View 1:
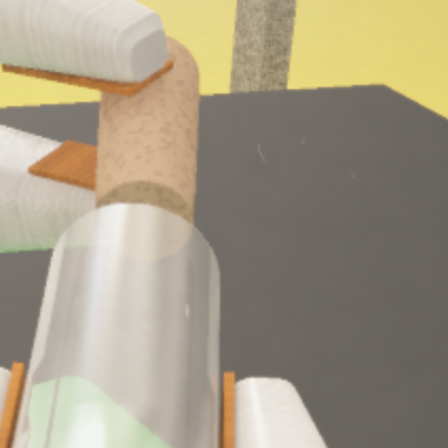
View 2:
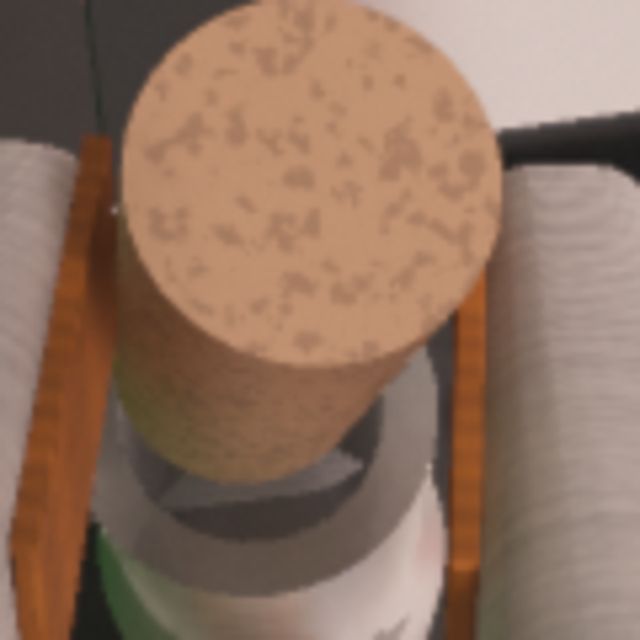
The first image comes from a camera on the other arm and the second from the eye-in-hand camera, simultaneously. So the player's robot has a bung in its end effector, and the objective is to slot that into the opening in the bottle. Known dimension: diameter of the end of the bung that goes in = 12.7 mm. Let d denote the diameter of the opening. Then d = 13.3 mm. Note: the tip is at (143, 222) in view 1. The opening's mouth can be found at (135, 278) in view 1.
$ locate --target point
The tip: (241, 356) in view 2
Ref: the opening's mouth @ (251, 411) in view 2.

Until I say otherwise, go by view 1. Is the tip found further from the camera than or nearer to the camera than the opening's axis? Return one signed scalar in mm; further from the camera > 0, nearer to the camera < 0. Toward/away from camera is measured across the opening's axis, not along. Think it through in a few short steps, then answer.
Tip at (143, 222), opening at (135, 278)
Gap along the axis ≈ 11.7 mm
Pushed straight in, it lands at (138, 279)
Its miss has a component of 0.4 px further from the camera
Scale that way ≈ 7.48 px/mm
Offset = 0.4 / 7.48 = 0.1 mm
Answer: 0.1
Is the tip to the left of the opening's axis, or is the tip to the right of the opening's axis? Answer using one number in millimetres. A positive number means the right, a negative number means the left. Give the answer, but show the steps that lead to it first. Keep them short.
Tip at (143, 222), opening at (135, 278)
Gap along the axis ≈ 11.7 mm
Pushed straight in, it lands at (138, 279)
Its miss has a component of 2.7 px to the right
Scale that way ≈ 8.99 px/mm
Offset = 2.7 / 8.99 = 0.3 mm
Answer: 0.3
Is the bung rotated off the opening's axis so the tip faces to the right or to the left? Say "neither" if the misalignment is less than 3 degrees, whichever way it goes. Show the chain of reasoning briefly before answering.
Tip at (143, 222)
20 mm back along its center line: (148, 124)
If it were straight, that would be at (152, 140)
The difference has a component of 5.0 px to the left
At about 7.62 px/mm, that's 5.0 / 7.62 = 0.7 mm
Its tail end leans asin(0.7 / 20) = 2° that way, so its tip points to the right
Answer: neither
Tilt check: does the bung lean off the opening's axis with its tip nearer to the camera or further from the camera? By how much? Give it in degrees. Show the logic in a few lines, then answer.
Tip at (143, 222)
20 mm back along its center line: (148, 124)
If it were straight, that would be at (152, 140)
The difference has a component of 16.1 px nearer to the camera
At about 7.06 px/mm, that's 16.1 / 7.06 = 2.3 mm
Its tail end leans asin(2.3 / 20) = 7° that way, so its tip points further from the camera
Answer: 7 degrees further
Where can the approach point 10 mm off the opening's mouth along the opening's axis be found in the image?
(140, 229)
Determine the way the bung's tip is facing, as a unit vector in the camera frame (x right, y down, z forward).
[0.02, 0.78, -0.62]
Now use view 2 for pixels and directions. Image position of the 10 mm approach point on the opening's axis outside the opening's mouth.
(244, 370)
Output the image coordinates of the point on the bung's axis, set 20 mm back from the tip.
(284, 252)
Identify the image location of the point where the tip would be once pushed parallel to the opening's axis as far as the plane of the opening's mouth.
(249, 406)
